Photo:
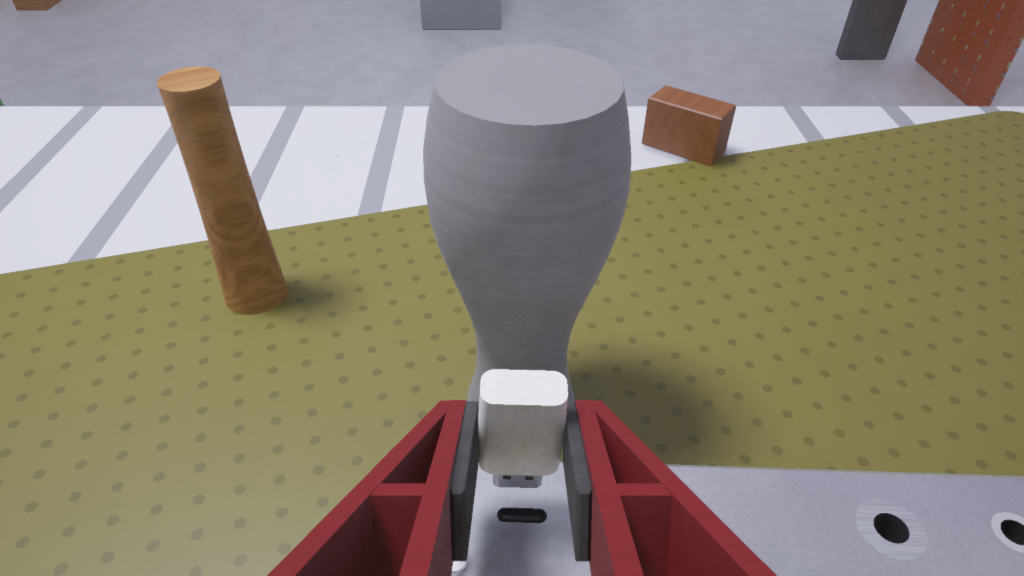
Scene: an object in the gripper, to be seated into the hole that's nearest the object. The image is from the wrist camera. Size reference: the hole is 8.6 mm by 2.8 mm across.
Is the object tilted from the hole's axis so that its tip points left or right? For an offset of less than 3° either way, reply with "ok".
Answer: ok

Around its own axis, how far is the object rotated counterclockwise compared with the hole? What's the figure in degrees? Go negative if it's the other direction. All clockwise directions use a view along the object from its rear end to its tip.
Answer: 2

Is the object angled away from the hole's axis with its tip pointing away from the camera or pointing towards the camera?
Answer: away

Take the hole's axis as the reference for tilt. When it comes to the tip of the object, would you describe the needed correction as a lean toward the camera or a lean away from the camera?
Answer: Toward

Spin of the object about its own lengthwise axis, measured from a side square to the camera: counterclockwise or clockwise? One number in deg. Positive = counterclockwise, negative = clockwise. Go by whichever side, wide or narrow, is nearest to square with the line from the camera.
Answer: 4

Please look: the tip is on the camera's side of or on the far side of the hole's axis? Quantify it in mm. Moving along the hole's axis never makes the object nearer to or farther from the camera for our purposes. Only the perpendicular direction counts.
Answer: 2 mm to the far side

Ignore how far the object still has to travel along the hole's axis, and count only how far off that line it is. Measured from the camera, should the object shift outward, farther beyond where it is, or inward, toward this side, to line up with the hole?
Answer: Inward

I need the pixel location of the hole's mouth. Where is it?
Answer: [521, 515]

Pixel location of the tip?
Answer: [517, 481]

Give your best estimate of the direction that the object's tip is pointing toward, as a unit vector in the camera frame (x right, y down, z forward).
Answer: [-0.03, 0.73, 0.69]

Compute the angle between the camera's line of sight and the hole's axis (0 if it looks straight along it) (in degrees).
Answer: 31

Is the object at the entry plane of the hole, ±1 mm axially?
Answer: no

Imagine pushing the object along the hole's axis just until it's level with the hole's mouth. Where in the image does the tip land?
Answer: [516, 503]

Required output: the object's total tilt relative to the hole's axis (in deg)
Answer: 3
